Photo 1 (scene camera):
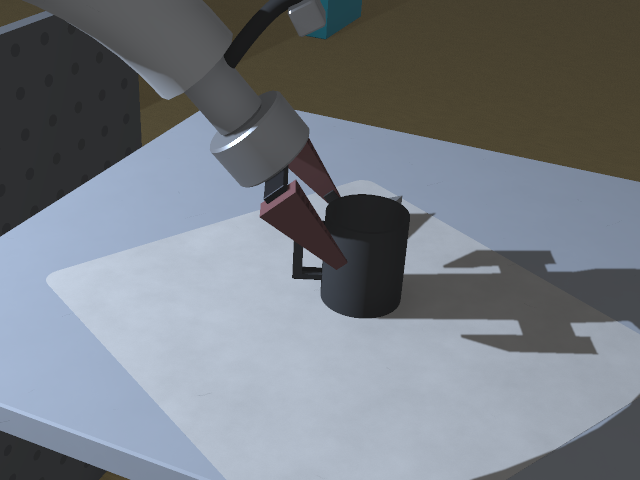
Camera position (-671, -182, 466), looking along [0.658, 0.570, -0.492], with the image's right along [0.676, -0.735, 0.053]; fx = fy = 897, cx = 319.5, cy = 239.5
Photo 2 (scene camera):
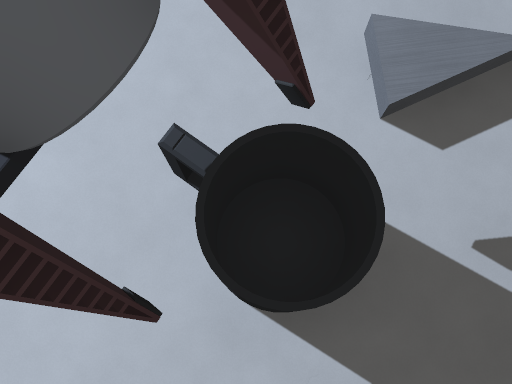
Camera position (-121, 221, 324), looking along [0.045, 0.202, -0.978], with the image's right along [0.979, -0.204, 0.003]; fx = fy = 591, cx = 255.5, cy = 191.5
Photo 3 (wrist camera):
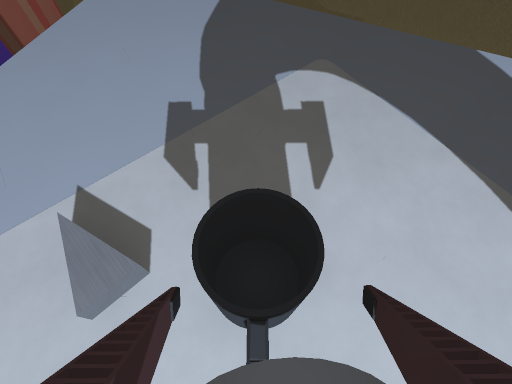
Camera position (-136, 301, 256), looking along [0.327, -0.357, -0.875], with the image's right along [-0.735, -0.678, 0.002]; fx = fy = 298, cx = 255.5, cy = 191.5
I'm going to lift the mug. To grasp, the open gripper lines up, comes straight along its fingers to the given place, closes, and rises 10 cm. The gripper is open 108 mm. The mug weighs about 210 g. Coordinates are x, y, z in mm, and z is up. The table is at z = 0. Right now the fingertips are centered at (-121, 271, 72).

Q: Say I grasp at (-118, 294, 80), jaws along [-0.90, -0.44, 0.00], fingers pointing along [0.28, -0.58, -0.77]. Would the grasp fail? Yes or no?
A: Yes
